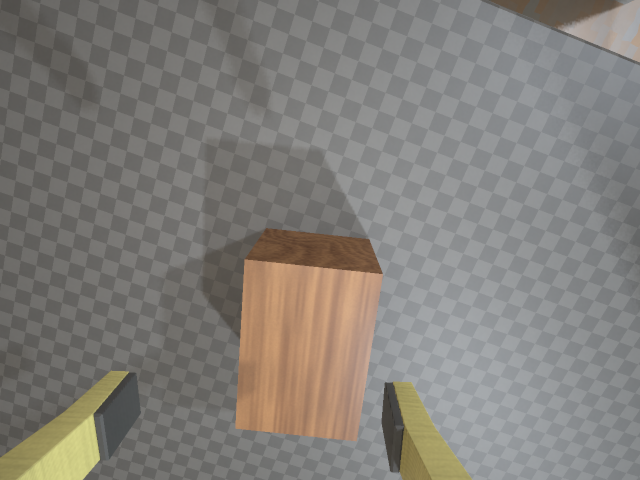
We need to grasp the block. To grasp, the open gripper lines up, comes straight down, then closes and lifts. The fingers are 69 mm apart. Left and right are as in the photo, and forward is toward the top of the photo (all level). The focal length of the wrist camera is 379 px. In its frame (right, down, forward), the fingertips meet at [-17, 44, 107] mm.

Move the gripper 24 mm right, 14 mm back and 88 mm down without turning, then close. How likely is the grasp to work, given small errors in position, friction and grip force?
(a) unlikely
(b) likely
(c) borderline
a

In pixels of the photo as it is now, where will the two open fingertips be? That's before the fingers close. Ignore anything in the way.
[270, 305] and [404, 310]

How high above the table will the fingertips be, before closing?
14 mm

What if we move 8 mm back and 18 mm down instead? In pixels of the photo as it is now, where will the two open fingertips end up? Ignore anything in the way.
[168, 377] and [374, 385]

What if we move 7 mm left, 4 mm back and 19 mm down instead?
[147, 364] and [351, 372]
